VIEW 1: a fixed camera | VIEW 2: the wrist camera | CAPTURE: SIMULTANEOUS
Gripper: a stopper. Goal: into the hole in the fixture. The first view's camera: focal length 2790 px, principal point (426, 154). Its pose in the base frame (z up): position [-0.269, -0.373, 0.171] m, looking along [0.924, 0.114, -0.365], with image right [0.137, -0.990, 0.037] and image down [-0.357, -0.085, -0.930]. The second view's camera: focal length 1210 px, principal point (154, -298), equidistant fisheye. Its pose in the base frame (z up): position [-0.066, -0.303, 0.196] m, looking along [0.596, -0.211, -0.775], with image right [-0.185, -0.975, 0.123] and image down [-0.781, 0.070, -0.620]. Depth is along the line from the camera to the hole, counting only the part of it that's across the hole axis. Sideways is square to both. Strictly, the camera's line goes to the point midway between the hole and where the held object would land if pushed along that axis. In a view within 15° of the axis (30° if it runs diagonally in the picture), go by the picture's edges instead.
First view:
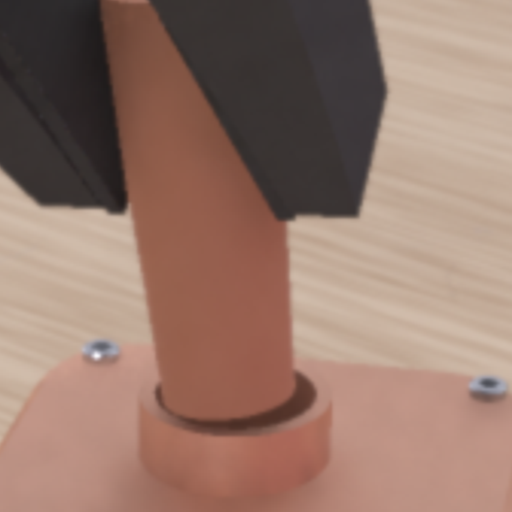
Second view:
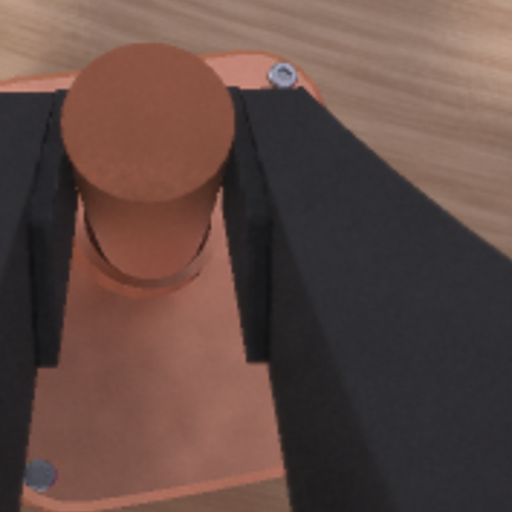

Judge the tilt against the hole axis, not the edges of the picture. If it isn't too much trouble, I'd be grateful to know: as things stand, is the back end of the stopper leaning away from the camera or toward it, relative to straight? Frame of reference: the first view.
Away

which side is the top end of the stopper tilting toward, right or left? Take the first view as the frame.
left

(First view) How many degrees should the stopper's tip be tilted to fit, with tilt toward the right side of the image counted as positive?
-6°

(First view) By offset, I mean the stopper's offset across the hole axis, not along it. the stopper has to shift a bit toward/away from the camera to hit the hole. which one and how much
away, 1.8 mm

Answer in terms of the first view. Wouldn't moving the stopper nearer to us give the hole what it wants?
No

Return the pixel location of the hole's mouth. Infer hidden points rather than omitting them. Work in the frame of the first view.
(235, 392)

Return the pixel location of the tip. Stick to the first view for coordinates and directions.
(229, 392)

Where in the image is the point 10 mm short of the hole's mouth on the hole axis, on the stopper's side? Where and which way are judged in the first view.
(237, 298)

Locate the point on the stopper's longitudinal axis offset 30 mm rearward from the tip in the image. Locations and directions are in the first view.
(196, 93)

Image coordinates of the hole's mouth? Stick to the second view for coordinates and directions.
(148, 216)

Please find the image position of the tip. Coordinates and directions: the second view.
(149, 229)

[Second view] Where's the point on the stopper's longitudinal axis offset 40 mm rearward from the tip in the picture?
(148, 123)

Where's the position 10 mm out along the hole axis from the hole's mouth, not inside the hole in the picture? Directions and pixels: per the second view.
(158, 195)

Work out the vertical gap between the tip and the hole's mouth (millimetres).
0.9 mm

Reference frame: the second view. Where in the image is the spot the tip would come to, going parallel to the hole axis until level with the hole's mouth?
(149, 231)

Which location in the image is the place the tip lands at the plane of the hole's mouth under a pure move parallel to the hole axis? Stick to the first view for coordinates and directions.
(229, 401)

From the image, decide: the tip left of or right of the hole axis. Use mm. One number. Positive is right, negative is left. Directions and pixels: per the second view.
0.9
